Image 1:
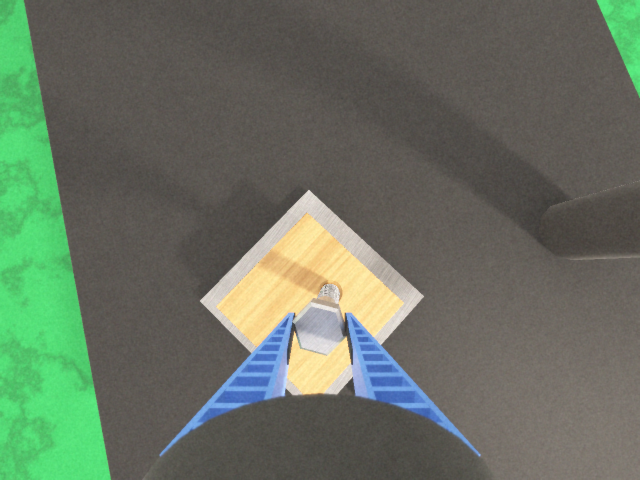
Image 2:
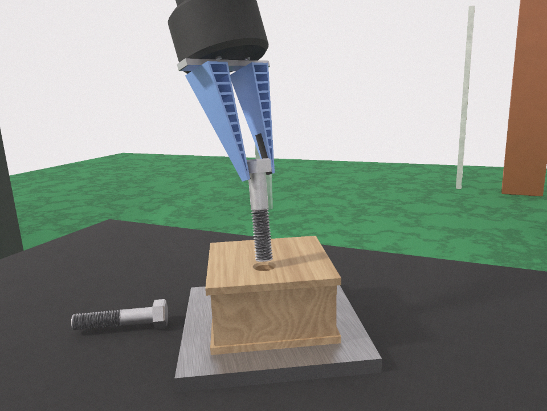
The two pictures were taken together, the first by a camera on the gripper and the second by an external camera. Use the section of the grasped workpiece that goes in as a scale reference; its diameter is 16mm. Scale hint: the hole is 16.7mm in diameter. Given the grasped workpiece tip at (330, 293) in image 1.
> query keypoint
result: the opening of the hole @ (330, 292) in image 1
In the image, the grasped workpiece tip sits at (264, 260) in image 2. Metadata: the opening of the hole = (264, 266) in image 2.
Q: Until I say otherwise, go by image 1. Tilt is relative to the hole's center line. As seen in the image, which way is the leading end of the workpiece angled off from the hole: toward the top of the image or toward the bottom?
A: top
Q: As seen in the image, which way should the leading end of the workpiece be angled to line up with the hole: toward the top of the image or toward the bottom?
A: bottom
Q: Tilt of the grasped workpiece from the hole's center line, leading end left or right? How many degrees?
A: 6° right
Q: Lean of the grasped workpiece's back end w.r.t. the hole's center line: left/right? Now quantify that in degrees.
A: 6° left
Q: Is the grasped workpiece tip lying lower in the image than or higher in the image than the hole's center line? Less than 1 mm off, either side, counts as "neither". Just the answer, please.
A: neither
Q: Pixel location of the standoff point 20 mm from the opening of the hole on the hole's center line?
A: (330, 294)
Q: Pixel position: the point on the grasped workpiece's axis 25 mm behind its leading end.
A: (327, 300)
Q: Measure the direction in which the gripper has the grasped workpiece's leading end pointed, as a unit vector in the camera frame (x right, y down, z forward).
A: [0.10, -0.03, 0.99]
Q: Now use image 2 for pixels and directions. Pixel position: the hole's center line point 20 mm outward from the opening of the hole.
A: (263, 245)
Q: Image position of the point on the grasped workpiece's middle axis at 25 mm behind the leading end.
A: (261, 232)
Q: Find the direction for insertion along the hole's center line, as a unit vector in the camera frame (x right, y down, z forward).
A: [0.03, 0.97, 0.26]
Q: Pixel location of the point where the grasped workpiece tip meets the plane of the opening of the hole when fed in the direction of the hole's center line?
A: (264, 266)
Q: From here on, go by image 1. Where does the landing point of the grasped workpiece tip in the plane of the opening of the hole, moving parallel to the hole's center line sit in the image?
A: (329, 292)
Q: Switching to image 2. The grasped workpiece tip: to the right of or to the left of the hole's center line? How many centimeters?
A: 0.00 cm
